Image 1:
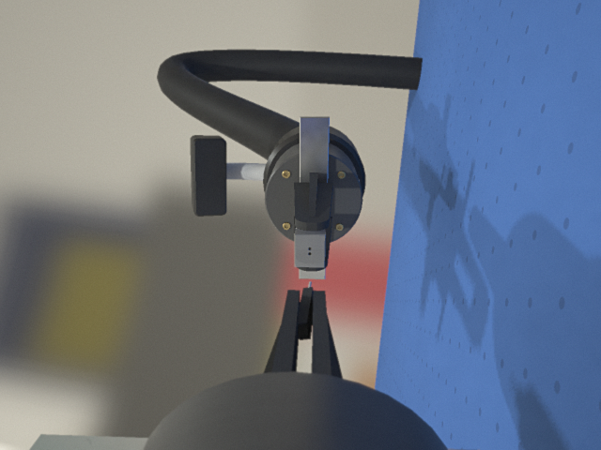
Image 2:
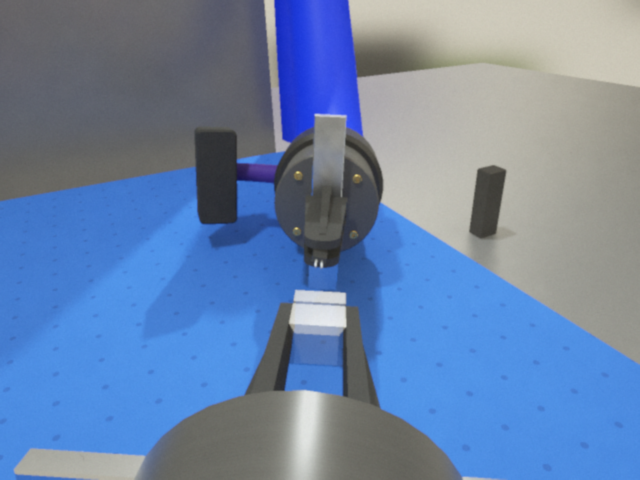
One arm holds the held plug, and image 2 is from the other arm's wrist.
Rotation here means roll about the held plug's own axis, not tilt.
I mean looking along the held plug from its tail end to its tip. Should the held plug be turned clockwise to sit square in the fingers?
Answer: yes
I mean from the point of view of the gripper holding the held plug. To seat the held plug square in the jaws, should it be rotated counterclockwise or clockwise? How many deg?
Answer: clockwise, 12 degrees
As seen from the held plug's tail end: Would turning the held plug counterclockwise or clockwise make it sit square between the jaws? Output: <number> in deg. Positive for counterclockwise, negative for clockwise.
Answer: -12
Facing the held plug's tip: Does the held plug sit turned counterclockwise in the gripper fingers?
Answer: no
